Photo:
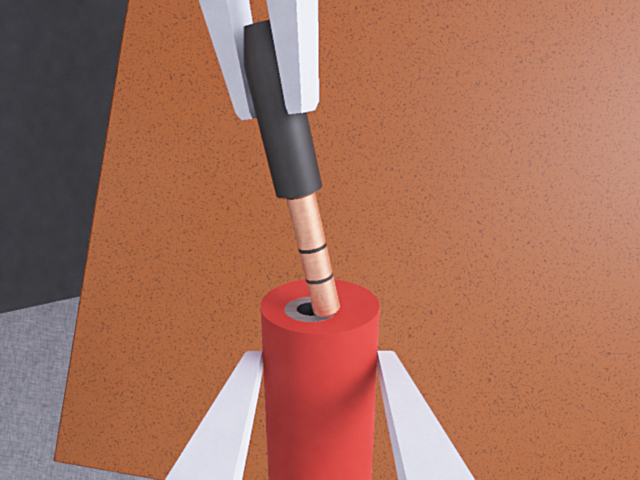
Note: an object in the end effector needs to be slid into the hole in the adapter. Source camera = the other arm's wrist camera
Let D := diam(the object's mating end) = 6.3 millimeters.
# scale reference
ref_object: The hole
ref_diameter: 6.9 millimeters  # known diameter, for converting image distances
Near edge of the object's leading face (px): (327, 316)
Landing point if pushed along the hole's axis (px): (327, 314)
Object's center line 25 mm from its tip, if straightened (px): (328, 209)

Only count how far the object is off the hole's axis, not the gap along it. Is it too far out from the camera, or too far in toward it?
Too far in toward the camera, 3 mm.

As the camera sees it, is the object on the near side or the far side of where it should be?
the near side
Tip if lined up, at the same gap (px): (310, 306)
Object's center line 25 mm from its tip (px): (304, 212)

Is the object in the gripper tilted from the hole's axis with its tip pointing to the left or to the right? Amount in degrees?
12° right
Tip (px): (327, 312)
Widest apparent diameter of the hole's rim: 29 px
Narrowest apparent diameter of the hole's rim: 14 px
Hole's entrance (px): (310, 308)
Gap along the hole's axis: 1 mm
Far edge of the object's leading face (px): (327, 307)
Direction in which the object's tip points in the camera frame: [0.21, 0.91, 0.35]

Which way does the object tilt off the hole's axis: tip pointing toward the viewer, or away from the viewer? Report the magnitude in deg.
1° away

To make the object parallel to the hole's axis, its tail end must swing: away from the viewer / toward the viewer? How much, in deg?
1° away
